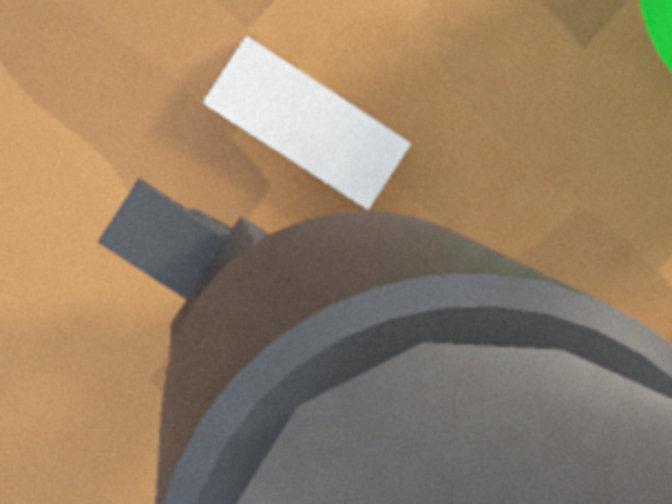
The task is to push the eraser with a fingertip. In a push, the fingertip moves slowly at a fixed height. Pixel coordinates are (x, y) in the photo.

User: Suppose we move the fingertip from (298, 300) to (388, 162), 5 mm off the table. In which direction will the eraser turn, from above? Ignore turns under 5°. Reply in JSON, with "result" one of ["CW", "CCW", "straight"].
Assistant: {"result": "CCW"}
